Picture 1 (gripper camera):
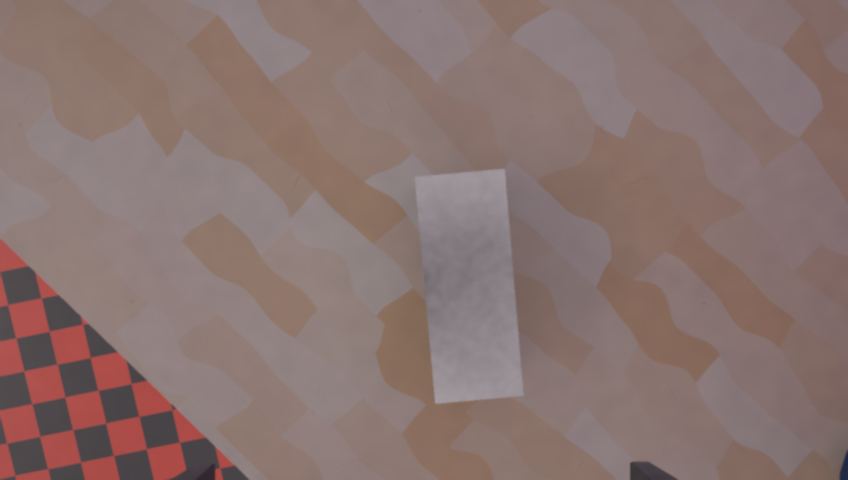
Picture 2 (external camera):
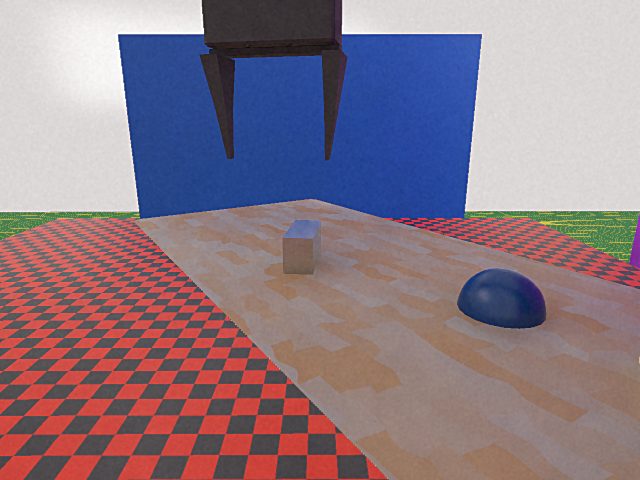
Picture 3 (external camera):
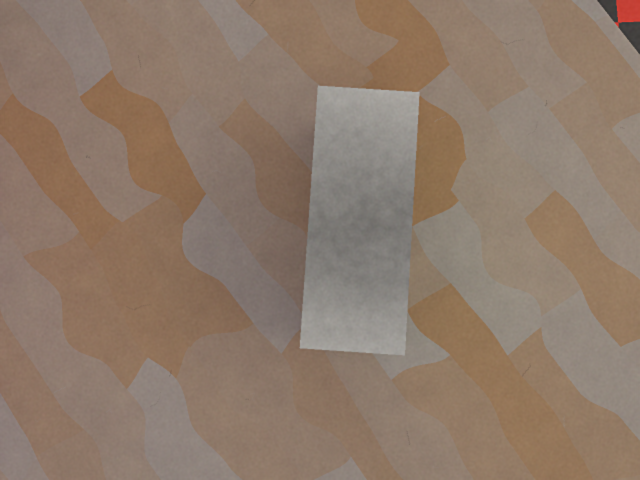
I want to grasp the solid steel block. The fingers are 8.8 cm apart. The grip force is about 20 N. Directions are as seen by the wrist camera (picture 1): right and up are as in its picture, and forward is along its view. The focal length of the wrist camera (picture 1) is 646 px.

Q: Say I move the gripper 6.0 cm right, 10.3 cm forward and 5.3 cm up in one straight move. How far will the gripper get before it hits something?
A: About 9.6 cm
